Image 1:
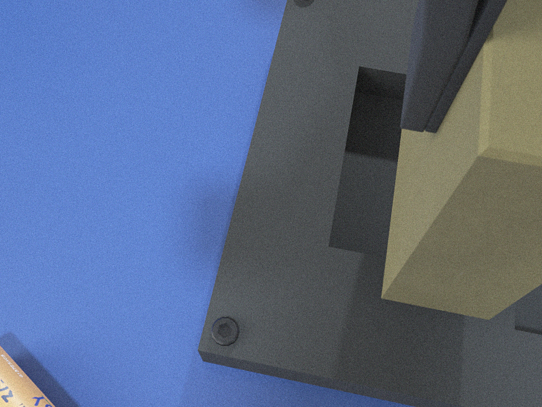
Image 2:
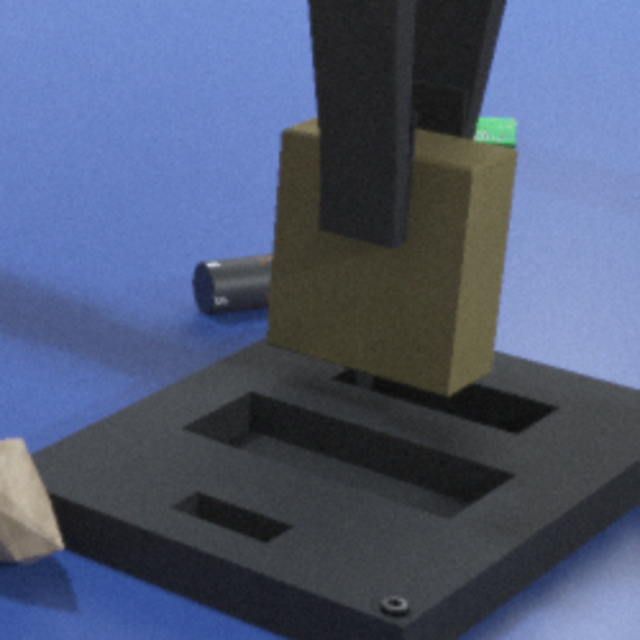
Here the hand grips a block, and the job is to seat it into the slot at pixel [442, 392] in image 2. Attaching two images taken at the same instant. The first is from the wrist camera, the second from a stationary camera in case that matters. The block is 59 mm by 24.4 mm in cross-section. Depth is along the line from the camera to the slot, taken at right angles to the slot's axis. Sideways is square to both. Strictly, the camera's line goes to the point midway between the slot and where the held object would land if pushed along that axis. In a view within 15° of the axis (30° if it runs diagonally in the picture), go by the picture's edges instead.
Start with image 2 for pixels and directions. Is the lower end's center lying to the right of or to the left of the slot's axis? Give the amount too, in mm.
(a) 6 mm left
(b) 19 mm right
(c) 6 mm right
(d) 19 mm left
d
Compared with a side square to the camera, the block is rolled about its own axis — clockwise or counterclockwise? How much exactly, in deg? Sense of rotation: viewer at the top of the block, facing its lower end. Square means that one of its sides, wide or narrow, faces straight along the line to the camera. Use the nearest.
Clockwise, 29°
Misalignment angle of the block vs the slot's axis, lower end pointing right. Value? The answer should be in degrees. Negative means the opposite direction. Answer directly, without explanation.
0
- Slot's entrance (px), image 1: [389, 157]
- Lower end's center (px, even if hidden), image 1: [442, 196]
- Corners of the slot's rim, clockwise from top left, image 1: [359, 66], [441, 80], [425, 265], [328, 246]
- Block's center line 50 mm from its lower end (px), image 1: [526, 66]
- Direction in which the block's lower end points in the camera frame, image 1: [-0.01, 0.43, 0.90]
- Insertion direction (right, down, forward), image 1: [-0.02, 0.43, 0.90]
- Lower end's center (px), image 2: [376, 359]
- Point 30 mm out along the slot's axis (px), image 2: [453, 296]
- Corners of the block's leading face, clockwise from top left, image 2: [270, 345], [312, 324], [486, 373], [446, 397]
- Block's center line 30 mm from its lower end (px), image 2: [385, 261]
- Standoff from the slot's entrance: 10 mm
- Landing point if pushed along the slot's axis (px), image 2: [373, 392]
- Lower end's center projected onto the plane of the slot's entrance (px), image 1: [431, 213]
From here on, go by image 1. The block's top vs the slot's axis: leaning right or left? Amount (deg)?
0°
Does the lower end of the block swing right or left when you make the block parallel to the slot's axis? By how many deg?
0°
